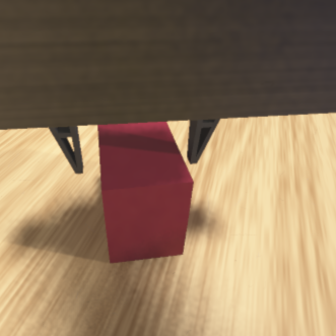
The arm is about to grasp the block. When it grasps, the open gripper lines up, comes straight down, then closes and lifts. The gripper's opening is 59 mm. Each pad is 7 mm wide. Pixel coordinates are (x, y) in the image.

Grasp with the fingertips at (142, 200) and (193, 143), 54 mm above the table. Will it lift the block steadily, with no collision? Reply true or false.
false
